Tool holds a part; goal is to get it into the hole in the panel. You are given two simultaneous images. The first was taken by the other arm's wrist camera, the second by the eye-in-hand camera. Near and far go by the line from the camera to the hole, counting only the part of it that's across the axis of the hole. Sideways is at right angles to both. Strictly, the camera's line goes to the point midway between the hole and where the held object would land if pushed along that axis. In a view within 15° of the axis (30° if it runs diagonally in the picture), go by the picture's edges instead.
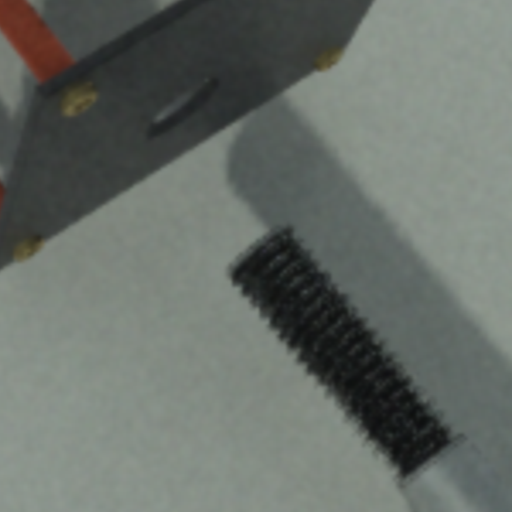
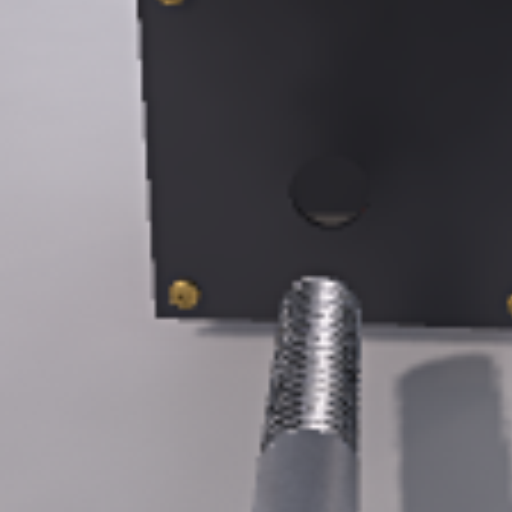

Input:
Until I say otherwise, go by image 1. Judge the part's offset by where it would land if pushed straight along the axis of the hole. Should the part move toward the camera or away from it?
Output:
toward
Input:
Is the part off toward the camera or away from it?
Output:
away
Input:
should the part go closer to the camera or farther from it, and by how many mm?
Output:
closer to the camera, 9 mm
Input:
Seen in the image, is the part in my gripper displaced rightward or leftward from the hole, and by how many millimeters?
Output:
Leftward, 4 mm
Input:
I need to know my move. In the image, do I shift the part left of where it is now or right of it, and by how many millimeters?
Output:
Right of it, 4 mm
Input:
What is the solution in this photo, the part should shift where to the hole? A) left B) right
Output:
B
